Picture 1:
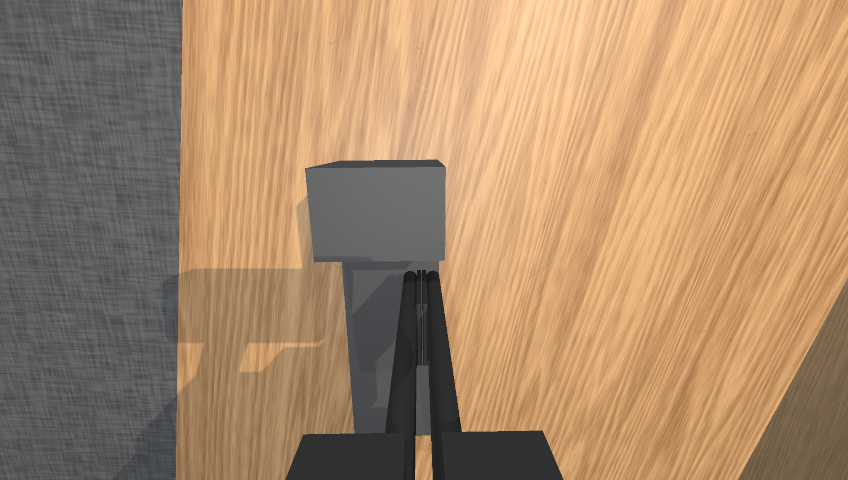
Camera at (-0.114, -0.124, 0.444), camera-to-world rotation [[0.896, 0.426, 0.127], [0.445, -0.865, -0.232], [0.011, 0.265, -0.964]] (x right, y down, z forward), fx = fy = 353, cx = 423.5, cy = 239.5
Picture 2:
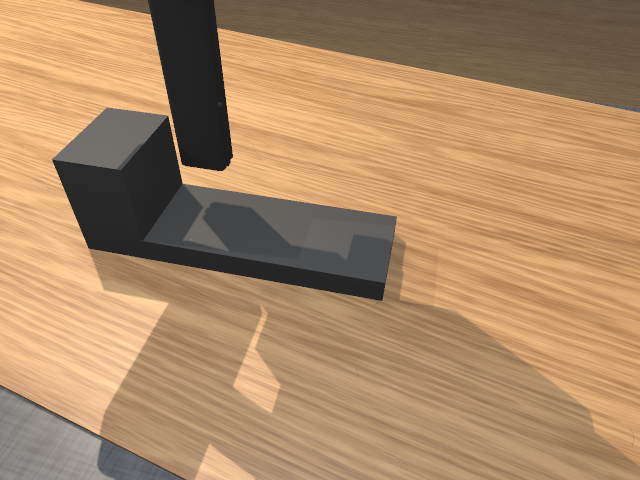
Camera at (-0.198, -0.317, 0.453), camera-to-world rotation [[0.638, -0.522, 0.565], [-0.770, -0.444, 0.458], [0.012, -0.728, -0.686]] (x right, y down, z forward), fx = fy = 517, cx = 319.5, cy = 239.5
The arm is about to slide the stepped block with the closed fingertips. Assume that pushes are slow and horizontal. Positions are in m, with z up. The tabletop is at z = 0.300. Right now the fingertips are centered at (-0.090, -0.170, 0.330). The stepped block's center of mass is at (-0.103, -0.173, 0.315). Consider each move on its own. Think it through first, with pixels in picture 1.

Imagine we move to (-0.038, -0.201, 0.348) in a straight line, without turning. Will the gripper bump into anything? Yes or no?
Path of the gripper's tip: (421, 295) to (520, 455)
Height above the table: 0.030 m to 0.048 m
Nothing is in the way.
Answer: No

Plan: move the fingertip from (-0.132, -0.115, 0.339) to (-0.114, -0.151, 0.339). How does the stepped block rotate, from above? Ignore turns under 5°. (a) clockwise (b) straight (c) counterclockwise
Center of mass: (389, 271)
Path: (373, 78) to (379, 225)
The line of the push goes through the center of mass.
That leaves almost no lever to turn it.
Answer: b

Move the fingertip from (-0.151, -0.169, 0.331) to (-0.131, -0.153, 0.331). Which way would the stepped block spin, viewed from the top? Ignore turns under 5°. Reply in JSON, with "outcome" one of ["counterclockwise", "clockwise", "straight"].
Center of mass: (389, 271)
Path: (257, 219) to (333, 201)
Looking along the push, its line passes 0.033 m left of the center of mass.
Pushing on the left turns it clockwise.
Answer: {"outcome": "clockwise"}
